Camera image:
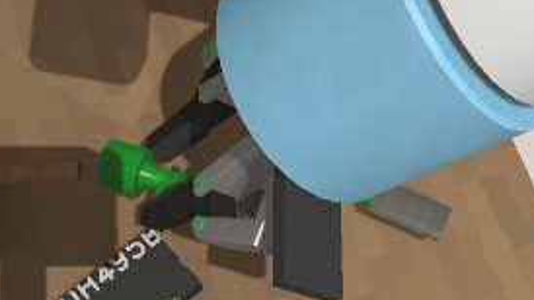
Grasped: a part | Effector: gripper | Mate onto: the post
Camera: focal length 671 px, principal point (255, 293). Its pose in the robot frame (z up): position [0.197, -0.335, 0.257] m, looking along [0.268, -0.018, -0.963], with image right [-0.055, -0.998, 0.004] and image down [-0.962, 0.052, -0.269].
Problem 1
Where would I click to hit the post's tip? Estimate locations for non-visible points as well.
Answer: (80, 170)

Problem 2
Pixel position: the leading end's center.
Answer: (107, 163)

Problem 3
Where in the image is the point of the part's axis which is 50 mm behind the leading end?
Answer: (232, 200)

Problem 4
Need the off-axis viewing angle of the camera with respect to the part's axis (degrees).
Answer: 72°

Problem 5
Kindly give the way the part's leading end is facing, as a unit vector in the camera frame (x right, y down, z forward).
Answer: [-0.96, -0.29, 0.05]

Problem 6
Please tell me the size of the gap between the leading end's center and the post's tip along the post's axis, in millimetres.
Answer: 9.4 mm

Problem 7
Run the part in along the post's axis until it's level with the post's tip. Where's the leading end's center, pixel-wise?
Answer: (82, 164)

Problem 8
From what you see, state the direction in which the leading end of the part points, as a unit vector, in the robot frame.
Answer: [0.34, 0.94, 0.02]

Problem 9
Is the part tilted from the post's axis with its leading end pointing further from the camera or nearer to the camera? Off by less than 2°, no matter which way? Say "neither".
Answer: Further

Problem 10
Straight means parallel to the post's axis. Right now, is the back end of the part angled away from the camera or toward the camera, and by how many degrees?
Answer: Toward the camera, 8 degrees

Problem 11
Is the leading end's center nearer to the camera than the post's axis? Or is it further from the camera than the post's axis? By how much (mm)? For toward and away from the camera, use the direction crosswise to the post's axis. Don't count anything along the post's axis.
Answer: Can't tell exactly from this view: probably between 3.0 mm nearer and 11.0 mm further. I'd look again from closer, or from another side.

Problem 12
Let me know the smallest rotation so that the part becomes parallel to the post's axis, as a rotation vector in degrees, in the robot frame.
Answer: [-1, 0, 20]

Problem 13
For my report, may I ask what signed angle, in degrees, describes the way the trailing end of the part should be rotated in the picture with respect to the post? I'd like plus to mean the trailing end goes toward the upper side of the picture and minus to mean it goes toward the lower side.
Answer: +18°

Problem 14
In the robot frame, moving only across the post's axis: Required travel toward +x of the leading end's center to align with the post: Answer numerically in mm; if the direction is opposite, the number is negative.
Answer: -3.6

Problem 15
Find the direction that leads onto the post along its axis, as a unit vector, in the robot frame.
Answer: [0.00, 1.00, 0.00]
